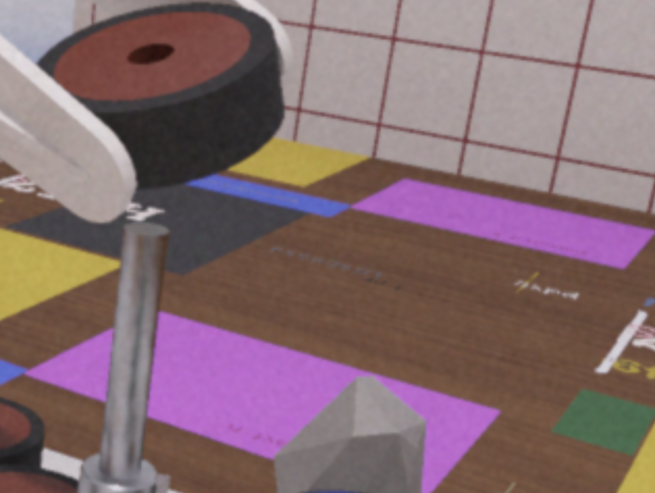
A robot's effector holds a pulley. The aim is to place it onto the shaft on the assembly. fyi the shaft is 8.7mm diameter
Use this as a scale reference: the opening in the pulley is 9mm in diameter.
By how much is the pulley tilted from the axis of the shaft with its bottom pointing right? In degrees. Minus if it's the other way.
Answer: 15

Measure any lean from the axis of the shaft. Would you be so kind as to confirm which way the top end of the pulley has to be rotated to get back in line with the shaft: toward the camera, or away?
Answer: Away

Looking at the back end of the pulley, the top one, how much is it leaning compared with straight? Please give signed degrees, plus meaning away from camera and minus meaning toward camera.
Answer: -16°

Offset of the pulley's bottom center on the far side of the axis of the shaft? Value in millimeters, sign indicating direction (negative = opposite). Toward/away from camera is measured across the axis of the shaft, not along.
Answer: 7.0
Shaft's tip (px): x=146, y=229
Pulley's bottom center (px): x=164, y=130
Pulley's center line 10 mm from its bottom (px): x=156, y=84
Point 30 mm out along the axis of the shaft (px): x=163, y=74
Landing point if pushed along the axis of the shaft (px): x=154, y=219
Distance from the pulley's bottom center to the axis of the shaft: 7.1 mm
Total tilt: 22 degrees
